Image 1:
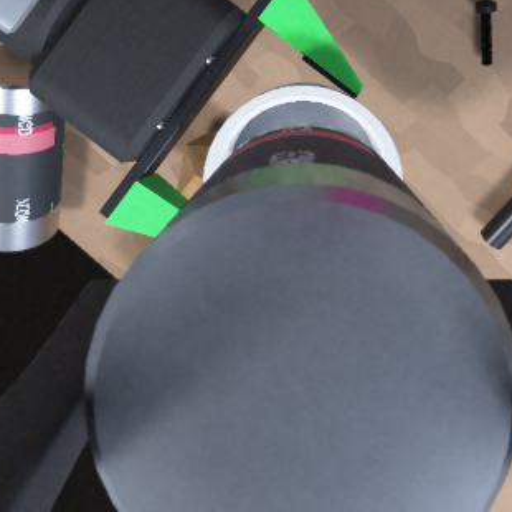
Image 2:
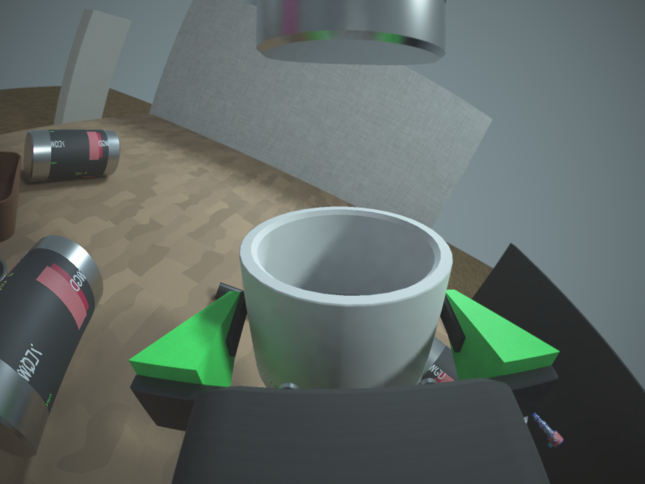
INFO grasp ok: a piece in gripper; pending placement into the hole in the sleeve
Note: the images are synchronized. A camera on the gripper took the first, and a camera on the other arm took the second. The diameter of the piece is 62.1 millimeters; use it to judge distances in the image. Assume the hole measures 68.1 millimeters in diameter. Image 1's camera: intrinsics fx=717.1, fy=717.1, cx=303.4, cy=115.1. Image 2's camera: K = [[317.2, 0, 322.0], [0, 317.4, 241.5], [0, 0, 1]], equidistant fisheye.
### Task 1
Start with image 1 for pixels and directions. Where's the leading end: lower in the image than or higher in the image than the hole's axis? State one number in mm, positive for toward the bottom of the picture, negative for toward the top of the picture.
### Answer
0.5
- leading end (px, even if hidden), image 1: [304, 221]
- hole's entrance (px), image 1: [302, 185]
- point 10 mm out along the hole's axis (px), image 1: [302, 189]
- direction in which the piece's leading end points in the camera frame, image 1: [0.00, -0.06, 1.00]
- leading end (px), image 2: [351, 55]
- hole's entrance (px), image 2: [346, 241]
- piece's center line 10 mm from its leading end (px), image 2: [351, 27]
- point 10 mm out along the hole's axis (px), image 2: [347, 216]
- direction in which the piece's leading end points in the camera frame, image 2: [-0.01, 0.90, 0.43]
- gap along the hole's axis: 67.7 mm
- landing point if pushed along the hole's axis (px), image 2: [346, 240]
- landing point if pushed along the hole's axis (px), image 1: [304, 186]

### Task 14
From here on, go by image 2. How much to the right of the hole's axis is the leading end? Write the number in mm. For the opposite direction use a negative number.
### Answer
-0.1

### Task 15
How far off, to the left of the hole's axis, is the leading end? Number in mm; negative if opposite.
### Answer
0.1
